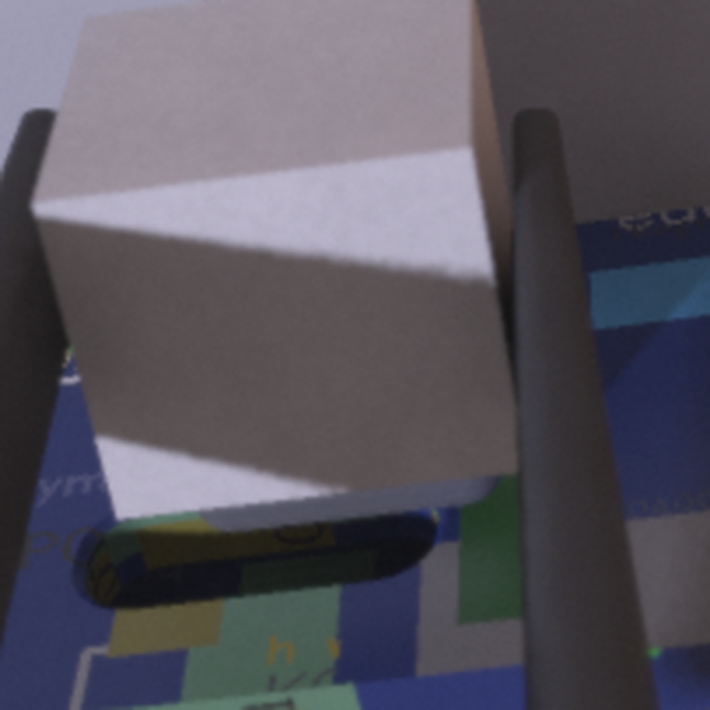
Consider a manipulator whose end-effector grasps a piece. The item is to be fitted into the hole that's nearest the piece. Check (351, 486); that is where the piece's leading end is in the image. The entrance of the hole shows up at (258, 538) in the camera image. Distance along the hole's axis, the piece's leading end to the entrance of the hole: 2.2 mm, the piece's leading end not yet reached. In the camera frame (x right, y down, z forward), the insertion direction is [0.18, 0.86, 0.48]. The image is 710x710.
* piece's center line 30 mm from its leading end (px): (277, 141)
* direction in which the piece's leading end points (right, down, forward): [0.15, 0.88, 0.45]
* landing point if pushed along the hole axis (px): (357, 509)
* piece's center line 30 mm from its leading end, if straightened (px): (264, 150)
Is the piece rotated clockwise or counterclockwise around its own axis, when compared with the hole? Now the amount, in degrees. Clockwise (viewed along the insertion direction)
counterclockwise, 1°
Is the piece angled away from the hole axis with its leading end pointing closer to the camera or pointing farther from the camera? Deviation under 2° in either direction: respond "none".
none
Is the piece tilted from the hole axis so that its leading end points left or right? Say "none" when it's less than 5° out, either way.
none
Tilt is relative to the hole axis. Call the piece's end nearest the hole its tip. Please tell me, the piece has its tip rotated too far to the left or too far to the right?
Too far to the left.
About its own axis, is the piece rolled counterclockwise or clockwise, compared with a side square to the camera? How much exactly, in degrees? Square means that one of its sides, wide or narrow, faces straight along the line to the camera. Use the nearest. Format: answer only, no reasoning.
clockwise, 10°
